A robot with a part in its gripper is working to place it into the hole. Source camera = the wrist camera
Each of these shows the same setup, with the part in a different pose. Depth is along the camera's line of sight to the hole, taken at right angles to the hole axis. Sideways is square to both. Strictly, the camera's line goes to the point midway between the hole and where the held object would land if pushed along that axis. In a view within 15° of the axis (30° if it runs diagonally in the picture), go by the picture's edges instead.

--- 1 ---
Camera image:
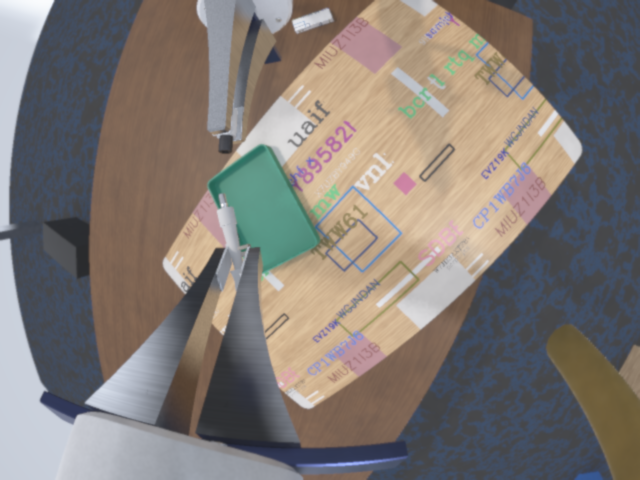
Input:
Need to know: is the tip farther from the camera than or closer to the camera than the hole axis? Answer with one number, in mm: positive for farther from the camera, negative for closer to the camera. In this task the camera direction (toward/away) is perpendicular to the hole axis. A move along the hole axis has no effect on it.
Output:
-3.8
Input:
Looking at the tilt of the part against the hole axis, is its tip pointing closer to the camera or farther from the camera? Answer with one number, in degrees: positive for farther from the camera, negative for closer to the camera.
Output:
+5
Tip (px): (221, 194)
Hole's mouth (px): (225, 152)
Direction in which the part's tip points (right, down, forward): [-0.26, -0.96, 0.05]

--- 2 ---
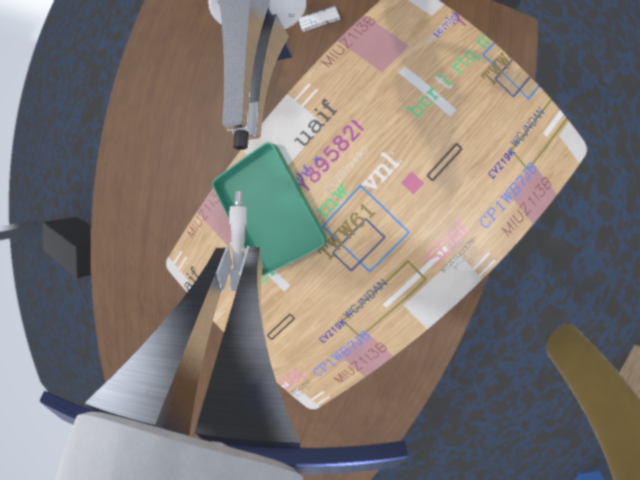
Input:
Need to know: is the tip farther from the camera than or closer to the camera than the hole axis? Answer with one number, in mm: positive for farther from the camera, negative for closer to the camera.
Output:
0.0
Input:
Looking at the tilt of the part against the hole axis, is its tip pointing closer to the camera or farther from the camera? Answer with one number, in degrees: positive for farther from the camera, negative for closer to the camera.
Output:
0
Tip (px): (238, 191)
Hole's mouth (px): (240, 147)
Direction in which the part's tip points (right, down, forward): [-0.01, -1.00, 0.05]

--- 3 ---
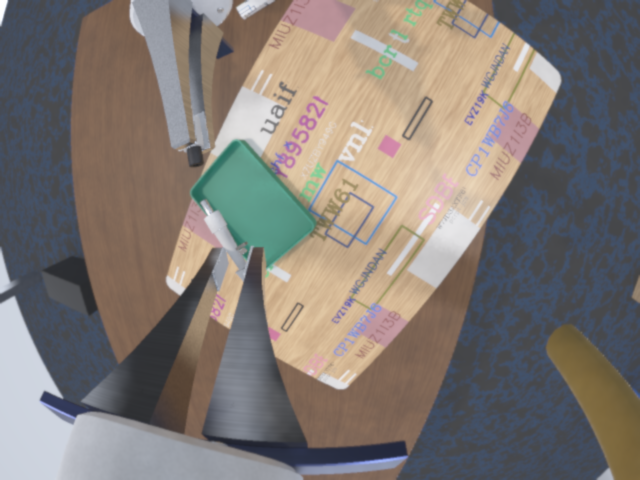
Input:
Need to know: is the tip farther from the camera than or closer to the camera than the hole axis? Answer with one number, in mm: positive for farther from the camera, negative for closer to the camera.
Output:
+4.0
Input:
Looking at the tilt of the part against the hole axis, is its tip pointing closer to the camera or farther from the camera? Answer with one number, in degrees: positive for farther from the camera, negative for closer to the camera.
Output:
0
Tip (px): (203, 201)
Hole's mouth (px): (196, 165)
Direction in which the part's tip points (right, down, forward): [-0.50, -0.85, -0.15]

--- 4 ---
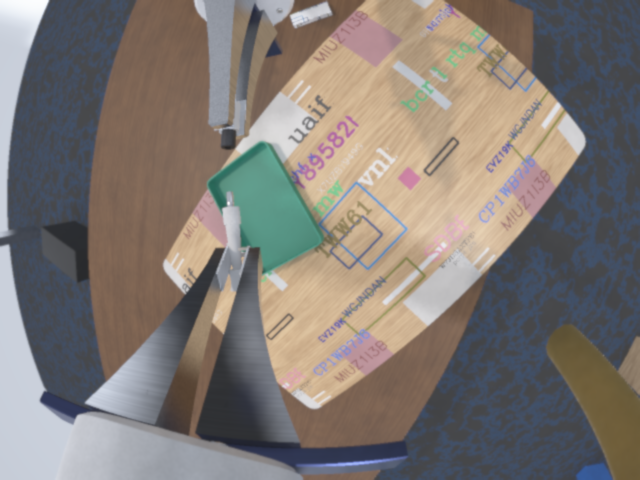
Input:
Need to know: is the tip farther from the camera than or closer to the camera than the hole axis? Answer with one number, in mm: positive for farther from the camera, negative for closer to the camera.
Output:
+3.8
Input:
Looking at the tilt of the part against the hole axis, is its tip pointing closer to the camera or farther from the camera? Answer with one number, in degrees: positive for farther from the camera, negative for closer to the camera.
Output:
0
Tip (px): (229, 192)
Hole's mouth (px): (228, 147)
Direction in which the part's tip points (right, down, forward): [-0.11, -0.99, 0.00]

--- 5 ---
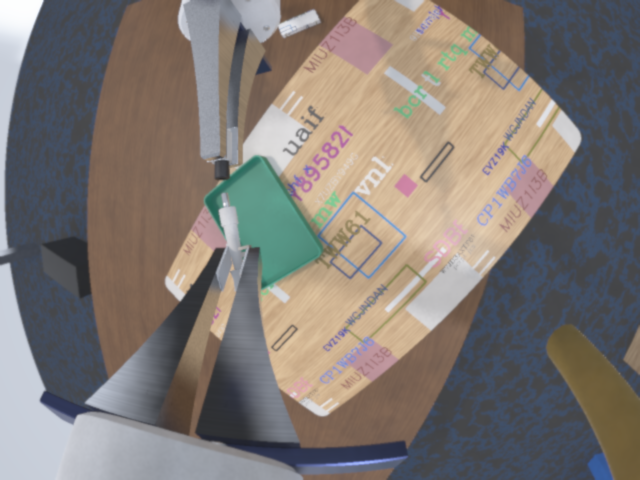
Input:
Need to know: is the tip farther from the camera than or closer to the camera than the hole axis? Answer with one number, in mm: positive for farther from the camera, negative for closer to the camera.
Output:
+3.8
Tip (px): (224, 193)
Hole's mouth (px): (222, 178)
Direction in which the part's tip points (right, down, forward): [-0.22, -0.98, 0.03]
